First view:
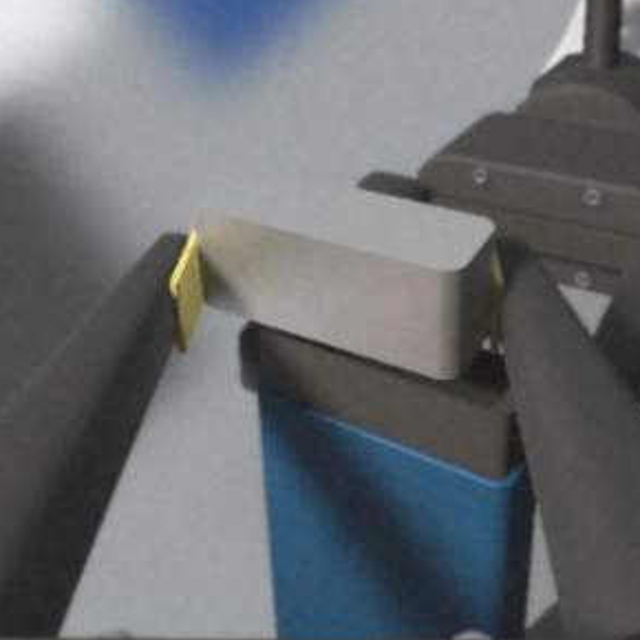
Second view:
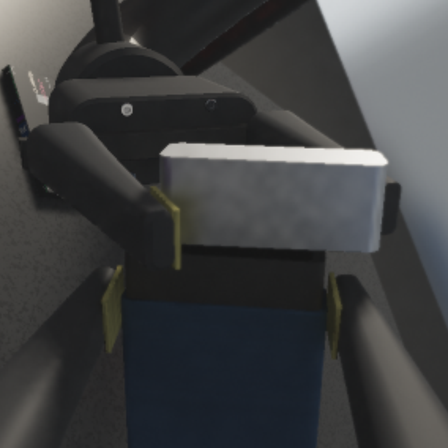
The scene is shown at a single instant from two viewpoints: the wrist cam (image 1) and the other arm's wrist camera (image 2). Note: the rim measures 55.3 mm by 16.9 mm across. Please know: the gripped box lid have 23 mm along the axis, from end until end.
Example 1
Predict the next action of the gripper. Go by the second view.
Swing the gripped box lid's back end 2 degrees towards the camera, pivoting on its leading end. Turn it 2 degrees clockwise, as seen from its back end. Move the gripped box lid 12.0 mm left and 1.3 mm away from the camera. Then guide it straight on.
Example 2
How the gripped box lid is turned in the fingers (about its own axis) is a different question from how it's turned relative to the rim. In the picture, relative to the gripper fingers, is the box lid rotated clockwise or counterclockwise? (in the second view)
It's rotated clockwise.
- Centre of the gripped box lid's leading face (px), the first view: (342, 313)
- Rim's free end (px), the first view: (393, 346)
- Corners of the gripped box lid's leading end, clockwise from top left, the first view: (195, 303), (251, 256), (496, 324), (456, 386)
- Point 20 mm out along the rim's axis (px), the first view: (393, 258)
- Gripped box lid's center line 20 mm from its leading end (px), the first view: (337, 227)
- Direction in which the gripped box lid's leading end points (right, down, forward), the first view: [0.02, 0.90, 0.43]
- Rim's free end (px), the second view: (226, 245)
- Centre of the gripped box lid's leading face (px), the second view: (269, 236)
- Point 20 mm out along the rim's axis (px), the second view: (227, 176)
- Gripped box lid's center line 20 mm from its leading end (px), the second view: (272, 166)
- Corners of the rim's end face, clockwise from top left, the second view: (137, 229), (324, 241), (326, 263), (121, 250)
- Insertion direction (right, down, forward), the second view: [-0.03, 0.94, 0.35]
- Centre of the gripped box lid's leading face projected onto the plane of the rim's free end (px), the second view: (269, 248)
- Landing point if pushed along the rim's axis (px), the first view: (342, 328)
